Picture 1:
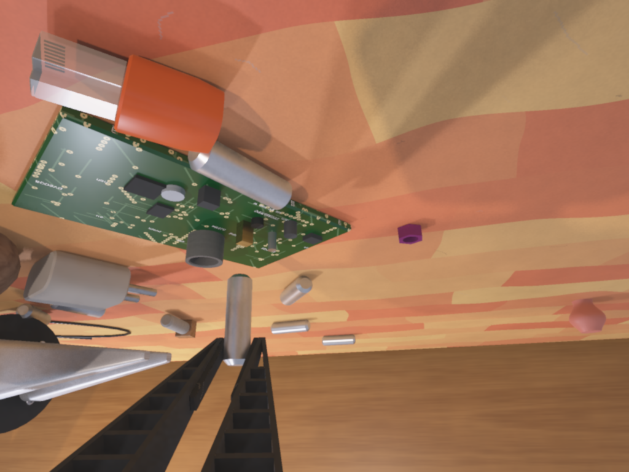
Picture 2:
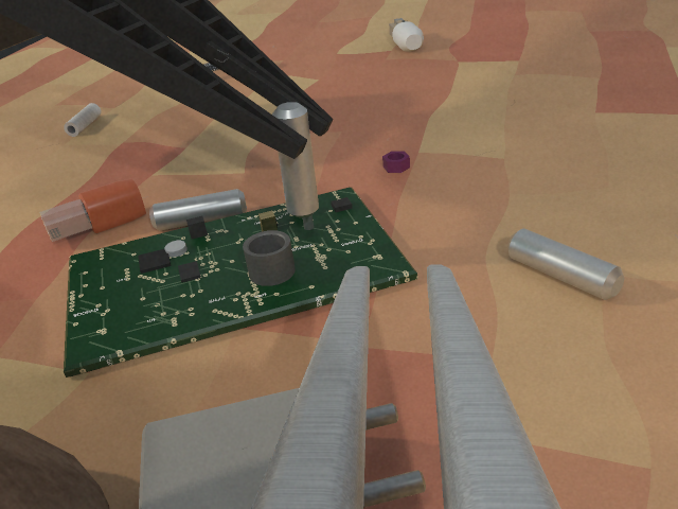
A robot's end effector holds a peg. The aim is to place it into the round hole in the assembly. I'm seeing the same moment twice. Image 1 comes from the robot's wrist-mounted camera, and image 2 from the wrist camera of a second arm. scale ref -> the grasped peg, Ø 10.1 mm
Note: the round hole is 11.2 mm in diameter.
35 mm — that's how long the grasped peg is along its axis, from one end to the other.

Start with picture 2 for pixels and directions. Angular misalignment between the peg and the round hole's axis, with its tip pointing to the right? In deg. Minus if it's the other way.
-1

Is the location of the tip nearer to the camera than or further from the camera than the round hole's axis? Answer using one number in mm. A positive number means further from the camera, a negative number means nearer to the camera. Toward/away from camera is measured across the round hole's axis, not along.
+7.3

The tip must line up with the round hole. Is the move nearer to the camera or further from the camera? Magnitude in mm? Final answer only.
Nearer, 7.3 mm
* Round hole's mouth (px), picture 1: (204, 262)
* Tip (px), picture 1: (240, 275)
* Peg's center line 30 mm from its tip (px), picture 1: (237, 351)
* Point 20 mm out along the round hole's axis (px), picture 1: (199, 311)
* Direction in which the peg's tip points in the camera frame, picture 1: [-0.03, -0.92, 0.39]
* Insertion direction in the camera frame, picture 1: [-0.02, -0.92, 0.40]
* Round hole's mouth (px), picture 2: (266, 243)
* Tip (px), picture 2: (303, 212)
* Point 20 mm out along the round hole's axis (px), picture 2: (255, 185)
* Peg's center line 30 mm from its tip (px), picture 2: (291, 122)
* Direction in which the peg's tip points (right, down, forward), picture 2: [0.09, 0.83, 0.54]
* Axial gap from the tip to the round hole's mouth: 4.2 mm
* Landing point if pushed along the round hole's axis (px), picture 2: (305, 224)
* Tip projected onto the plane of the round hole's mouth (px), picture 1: (240, 266)
